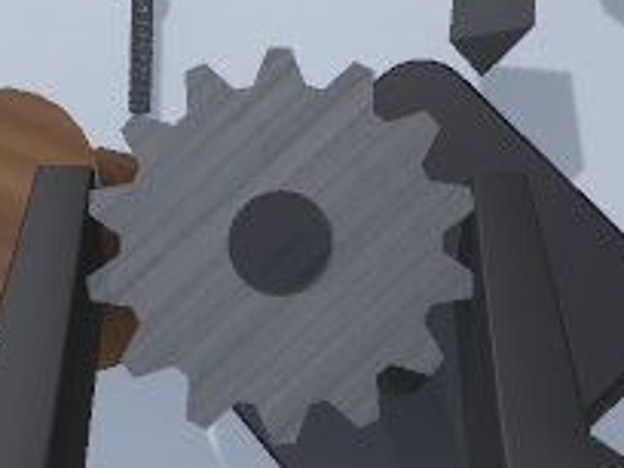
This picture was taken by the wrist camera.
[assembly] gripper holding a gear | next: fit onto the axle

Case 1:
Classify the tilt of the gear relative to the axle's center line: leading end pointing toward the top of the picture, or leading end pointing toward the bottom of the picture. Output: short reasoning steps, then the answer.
Leading end at (281, 240)
10 mm back along its center line: (281, 243)
If it were straight, that would be at (255, 215)
The difference has a component of 28.2 px toward the bottom of the picture
At about 11.29 px/mm, that's 28.2 / 11.29 = 2.5 mm
Its rear end leans asin(2.5 / 10) = 14° that way, so its leading end points toward the top of the picture
Answer: up
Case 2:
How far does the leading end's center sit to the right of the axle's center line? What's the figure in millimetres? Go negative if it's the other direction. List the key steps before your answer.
Leading end at (281, 240), axle at (307, 276)
Gap along the axis ≈ 11.9 mm
Pushed straight on, it lands at (307, 266)
Its miss has a component of 0.2 px right
Scale that way ≈ 9.7 px/mm
Offset = 0.2 / 9.7 = 0.0 mm
Answer: 0.0
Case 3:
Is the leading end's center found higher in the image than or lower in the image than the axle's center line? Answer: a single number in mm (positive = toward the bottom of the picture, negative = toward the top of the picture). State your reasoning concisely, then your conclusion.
Leading end at (281, 240), axle at (307, 276)
Gap along the axis ≈ 11.9 mm
Pushed straight on, it lands at (307, 266)
Its miss has a component of 9.3 px toward the top of the picture
Scale that way ≈ 9.78 px/mm
Offset = 9.3 / 9.78 = 1.0 mm
Answer: -1.0
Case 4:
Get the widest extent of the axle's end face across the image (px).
89 px
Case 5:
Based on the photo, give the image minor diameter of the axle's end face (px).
85 px
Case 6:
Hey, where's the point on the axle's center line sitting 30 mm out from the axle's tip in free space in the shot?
(231, 203)
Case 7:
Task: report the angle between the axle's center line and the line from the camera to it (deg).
17 degrees
